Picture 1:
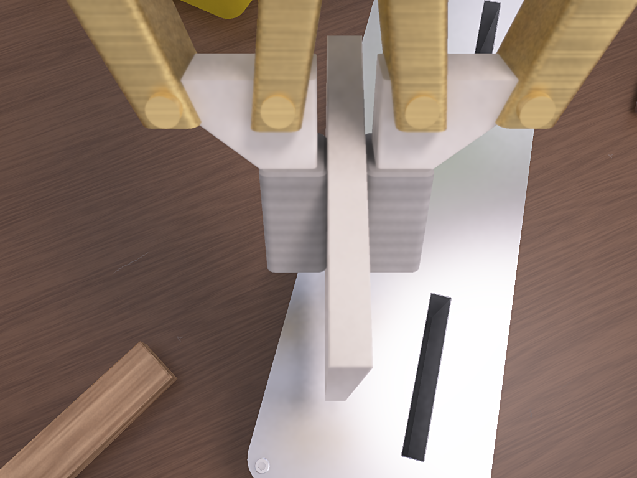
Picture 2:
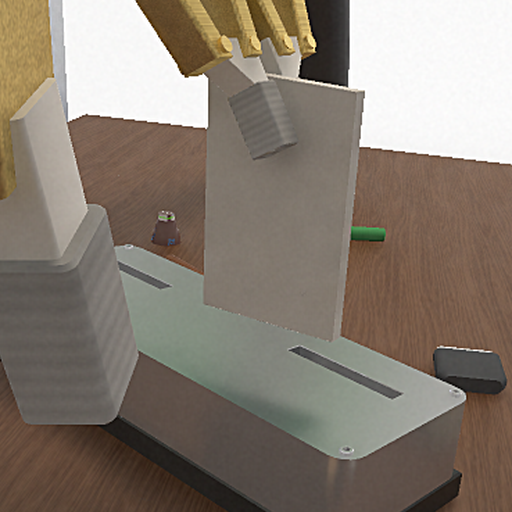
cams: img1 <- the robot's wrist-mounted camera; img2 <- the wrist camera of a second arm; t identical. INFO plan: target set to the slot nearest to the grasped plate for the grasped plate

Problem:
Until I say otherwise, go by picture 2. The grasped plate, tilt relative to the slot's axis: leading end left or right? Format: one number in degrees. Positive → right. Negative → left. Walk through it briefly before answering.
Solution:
Leading end at [269, 320]
50 mm back along its center line: [278, 178]
If it were straight, that would be at [278, 178]
The difference has a component of 0.0 px right
At about 3.11 px/mm, that's 0.0 / 3.11 = 0.0 mm
Its tail end leans asin(0.0 / 50) = 0° that way
Final answer: 0
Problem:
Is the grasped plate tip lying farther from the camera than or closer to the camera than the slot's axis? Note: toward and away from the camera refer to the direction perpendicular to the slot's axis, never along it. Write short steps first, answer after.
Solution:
Picture 2: leading end at [269, 320], slot at [343, 370]
Picture 1: leading end at [334, 306], slot at [427, 372]
Let g be the gap along the axis, d the offset away from picture 2's camera, and s the offset to the right in picture 2
s ≈ -28.6 mm
In picture 2 it looks 14.8 mm out along the axis: 0.9 g + 0.44 d + 0.02 s = 14.8
In picture 1 it looks -14.4 mm out along the axis: 0.22 g + 0.98 d + 0.01 s = -14.4
Solving: g = 27.1 mm, d = -20.5 mm
Final answer: Closer
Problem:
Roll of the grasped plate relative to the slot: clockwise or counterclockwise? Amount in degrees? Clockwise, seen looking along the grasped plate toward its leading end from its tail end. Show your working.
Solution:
Across its leading end, its midline runs from [207, 301] to [336, 340]
Matched to the slot, that would run from [219, 297] to [325, 345]
So it's rolled about 14° counterclockwise
Final answer: 14 degrees counterclockwise
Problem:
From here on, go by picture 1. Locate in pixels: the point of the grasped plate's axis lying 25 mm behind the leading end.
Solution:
[336, 283]
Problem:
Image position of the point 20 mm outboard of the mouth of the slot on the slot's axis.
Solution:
[440, 365]
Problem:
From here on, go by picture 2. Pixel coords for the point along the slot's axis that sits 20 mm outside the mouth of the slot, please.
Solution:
[348, 323]
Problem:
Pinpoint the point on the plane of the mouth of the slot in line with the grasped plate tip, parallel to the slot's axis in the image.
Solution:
[265, 388]
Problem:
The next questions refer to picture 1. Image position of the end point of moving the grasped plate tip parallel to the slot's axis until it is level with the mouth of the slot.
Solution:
[332, 324]
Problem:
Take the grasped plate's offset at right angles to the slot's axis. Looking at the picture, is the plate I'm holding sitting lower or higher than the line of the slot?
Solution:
higher
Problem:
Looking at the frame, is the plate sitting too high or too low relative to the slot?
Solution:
Too high
